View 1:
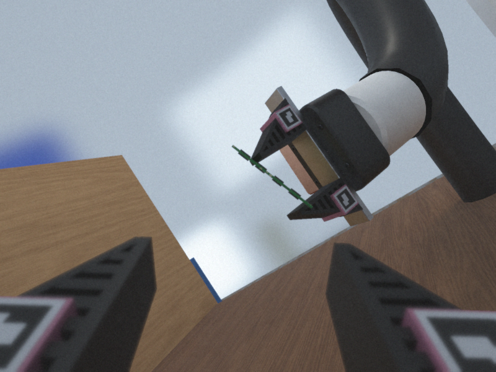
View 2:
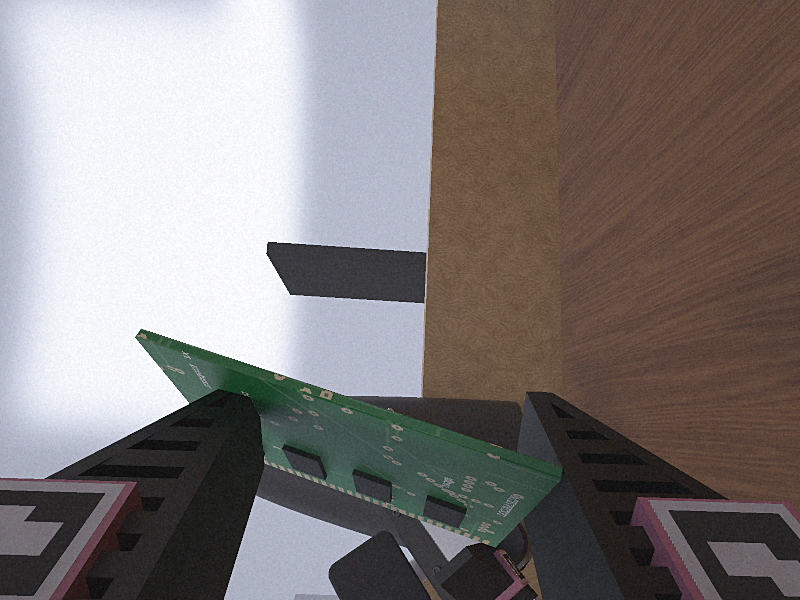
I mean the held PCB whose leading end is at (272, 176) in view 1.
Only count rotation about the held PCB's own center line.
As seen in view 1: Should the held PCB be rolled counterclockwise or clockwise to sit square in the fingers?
Clockwise
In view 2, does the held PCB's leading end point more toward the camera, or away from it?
Away
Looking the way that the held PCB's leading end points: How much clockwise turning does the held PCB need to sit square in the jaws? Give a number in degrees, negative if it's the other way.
-18
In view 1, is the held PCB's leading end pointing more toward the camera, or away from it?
Toward
